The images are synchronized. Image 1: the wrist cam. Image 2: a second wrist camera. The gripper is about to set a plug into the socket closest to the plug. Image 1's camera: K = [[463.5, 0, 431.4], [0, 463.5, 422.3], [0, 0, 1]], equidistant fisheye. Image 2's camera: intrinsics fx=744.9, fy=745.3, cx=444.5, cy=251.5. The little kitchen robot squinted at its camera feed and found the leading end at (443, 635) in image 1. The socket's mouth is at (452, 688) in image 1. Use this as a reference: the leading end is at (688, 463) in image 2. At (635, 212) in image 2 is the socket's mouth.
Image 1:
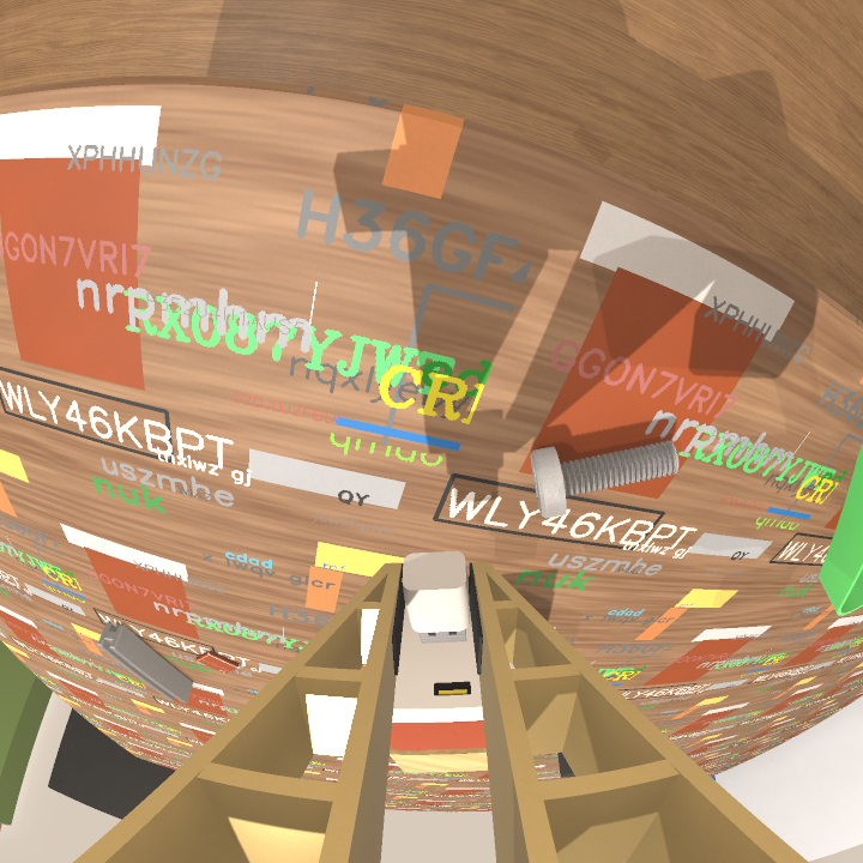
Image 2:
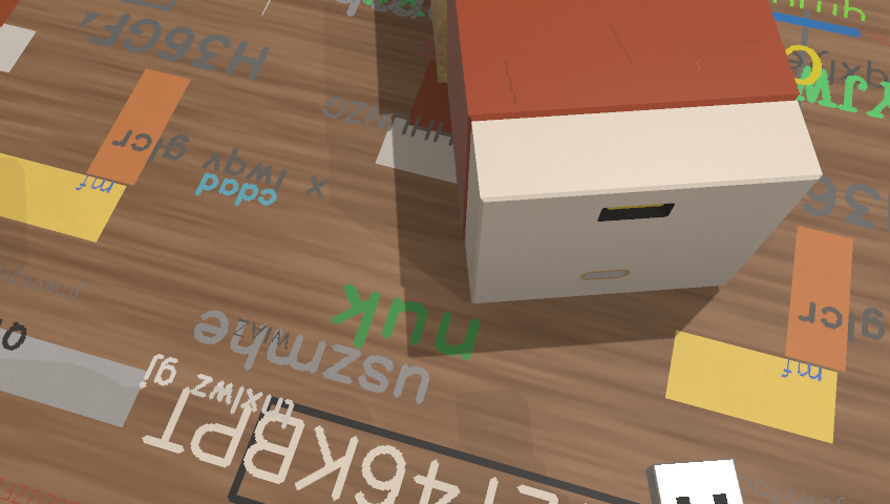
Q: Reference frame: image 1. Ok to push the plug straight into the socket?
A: Yes. It's lined up and straight, so guide it straight in.

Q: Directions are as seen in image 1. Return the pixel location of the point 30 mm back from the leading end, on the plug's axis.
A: (434, 574)

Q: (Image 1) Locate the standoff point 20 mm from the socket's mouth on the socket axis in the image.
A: (448, 667)

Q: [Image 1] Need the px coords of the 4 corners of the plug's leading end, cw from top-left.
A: (421, 629), (465, 627), (466, 642), (421, 643)

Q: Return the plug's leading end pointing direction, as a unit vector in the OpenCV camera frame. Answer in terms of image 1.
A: [0.08, 0.80, 0.60]

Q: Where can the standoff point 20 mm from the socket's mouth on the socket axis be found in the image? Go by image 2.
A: (659, 322)

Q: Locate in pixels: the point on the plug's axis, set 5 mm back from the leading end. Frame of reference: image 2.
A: (696, 498)

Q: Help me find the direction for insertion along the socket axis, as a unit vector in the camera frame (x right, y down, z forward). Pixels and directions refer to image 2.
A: [-0.08, -0.90, 0.42]

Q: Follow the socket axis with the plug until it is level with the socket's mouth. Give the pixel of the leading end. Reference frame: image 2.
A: (635, 212)

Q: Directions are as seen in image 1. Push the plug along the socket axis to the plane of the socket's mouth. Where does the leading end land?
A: (452, 688)
